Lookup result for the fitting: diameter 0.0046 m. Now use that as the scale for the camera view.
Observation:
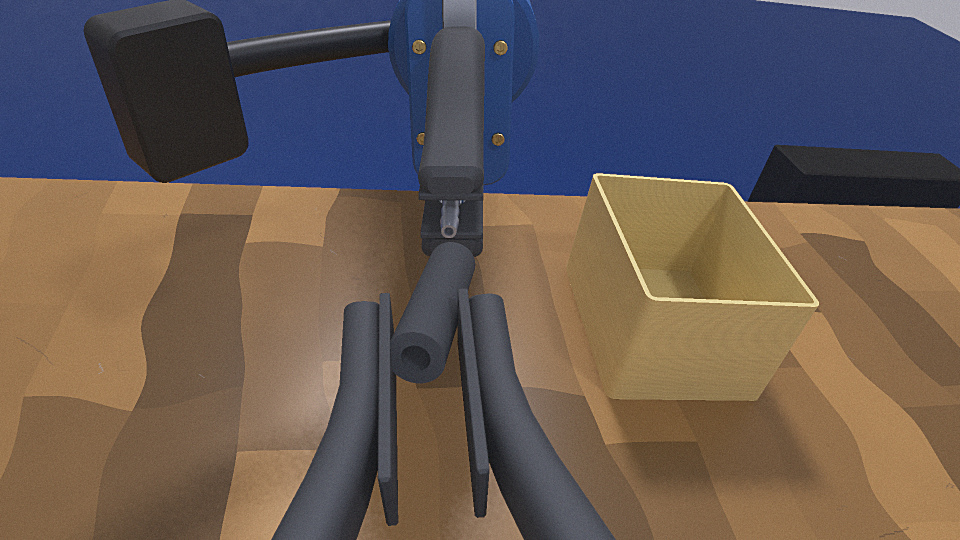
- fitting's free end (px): [448, 231]
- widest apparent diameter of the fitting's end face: 15 px
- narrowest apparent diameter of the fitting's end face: 13 px
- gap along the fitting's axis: 12.7 mm
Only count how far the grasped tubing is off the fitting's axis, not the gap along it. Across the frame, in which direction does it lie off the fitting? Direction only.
right
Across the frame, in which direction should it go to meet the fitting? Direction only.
left
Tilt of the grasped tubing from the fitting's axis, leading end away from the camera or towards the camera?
away
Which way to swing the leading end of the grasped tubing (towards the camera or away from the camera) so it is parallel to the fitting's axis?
towards
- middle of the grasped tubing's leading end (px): [452, 262]
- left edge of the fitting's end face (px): [441, 231]
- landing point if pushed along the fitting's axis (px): [454, 233]
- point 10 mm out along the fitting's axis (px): [447, 254]
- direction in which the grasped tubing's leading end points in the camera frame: [0.12, -0.43, 0.89]
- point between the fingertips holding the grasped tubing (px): [425, 317]
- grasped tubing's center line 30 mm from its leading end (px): [425, 332]
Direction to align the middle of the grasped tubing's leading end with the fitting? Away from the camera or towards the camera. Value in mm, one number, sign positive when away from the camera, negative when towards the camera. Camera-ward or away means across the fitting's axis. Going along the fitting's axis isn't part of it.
-0.4
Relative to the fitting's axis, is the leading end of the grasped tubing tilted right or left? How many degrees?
right, 8°
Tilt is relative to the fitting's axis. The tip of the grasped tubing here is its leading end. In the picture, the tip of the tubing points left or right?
right
